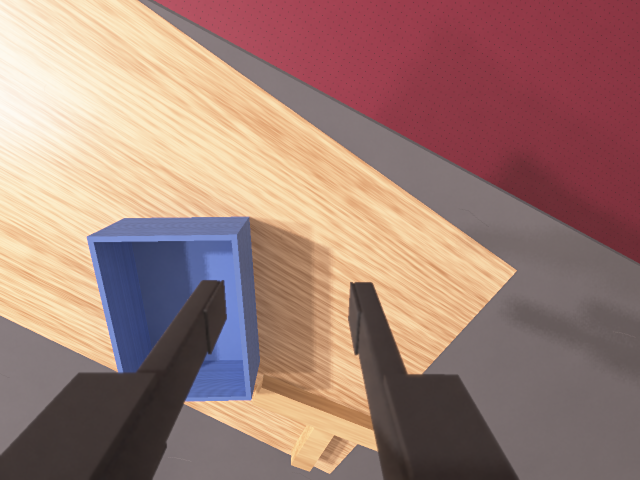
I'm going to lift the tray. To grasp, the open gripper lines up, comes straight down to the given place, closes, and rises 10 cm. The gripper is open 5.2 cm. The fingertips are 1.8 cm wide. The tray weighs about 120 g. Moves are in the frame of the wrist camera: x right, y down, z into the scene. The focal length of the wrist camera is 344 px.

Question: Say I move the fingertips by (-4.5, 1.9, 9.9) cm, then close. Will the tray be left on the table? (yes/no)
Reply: yes

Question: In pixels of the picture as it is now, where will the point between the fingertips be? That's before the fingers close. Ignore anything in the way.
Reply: (237, 302)
